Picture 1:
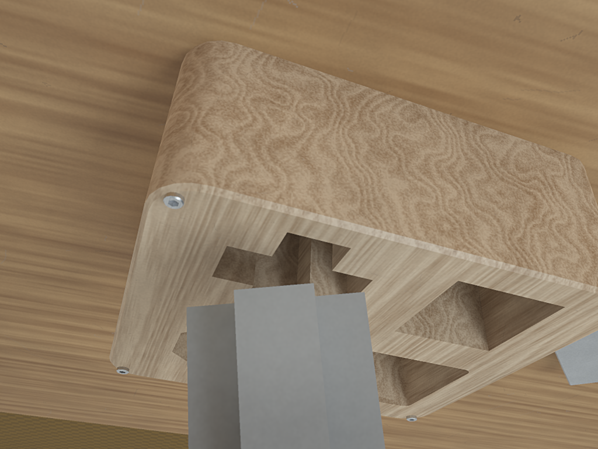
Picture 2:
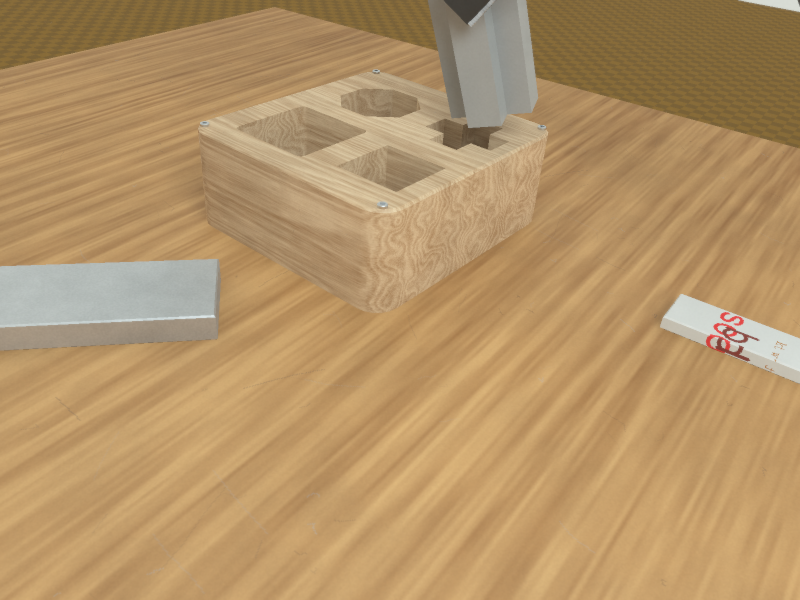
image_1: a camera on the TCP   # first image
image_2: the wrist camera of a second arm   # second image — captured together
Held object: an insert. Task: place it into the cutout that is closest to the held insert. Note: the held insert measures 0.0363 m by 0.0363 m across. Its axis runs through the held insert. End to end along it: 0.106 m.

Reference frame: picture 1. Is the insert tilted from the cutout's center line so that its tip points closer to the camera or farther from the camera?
closer
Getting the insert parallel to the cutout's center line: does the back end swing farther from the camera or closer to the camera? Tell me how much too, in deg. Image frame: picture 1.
closer, 14.6°
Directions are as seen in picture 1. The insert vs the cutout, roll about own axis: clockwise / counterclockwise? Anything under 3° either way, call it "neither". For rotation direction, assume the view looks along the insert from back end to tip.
counterclockwise
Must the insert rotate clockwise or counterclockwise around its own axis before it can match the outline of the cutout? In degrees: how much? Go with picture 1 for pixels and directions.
clockwise, 20.5°
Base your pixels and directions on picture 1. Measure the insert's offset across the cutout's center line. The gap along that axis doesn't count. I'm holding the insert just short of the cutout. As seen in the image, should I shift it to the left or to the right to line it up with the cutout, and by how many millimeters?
To the right, 2.8 mm
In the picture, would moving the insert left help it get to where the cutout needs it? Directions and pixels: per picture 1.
No
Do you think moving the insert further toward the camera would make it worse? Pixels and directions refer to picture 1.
Yes
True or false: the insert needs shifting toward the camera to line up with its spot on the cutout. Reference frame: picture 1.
False
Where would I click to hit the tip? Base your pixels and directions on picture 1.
(277, 307)
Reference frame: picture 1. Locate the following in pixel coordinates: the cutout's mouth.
(291, 278)
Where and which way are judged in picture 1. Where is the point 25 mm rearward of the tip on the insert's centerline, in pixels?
(286, 430)
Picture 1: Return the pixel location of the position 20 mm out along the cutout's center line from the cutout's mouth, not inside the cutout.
(286, 355)
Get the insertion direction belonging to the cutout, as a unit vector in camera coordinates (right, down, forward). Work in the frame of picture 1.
[0.05, -0.81, 0.58]
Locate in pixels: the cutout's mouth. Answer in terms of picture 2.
(466, 133)
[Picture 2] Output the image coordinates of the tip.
(494, 108)
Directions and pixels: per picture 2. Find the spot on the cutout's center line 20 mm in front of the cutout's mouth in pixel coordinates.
(472, 91)
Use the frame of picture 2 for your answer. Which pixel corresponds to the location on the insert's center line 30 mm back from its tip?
(483, 41)
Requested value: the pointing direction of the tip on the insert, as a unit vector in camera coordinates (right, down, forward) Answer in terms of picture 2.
[0.23, 0.78, 0.59]
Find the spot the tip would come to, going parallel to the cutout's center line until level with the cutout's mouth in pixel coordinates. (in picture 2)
(490, 136)
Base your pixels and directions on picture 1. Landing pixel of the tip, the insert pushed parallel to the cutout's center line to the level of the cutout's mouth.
(281, 254)
